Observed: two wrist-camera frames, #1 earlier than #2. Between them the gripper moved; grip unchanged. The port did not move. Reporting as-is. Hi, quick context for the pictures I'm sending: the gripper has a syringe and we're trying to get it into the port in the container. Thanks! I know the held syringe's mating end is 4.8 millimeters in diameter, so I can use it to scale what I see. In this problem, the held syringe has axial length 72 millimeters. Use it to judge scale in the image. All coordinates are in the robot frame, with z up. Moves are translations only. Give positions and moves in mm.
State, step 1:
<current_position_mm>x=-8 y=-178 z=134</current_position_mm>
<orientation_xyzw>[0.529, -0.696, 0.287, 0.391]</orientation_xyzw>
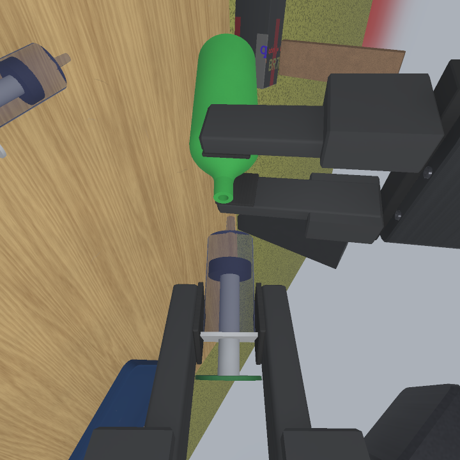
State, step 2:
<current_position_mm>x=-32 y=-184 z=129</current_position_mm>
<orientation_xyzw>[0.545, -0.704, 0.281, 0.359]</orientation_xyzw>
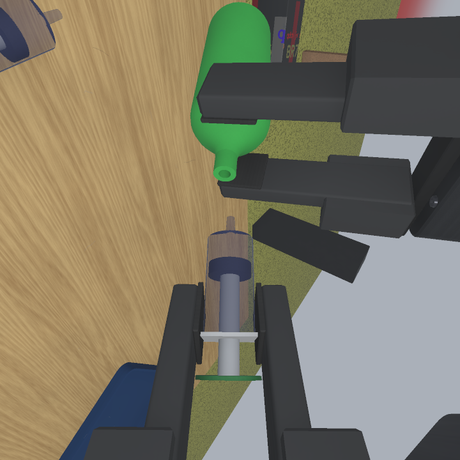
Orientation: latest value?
[0.545, -0.704, 0.281, 0.359]

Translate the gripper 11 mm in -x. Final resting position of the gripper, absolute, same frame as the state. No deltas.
x=-43 y=-184 z=129

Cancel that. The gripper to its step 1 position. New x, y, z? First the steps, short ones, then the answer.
Now at x=-32 y=-184 z=129
Move by x=24 y=6 z=5
x: -32 + 24 = -8
y: -184 + 6 = -178
z: 129 + 5 = 134
So: x=-8 y=-178 z=134
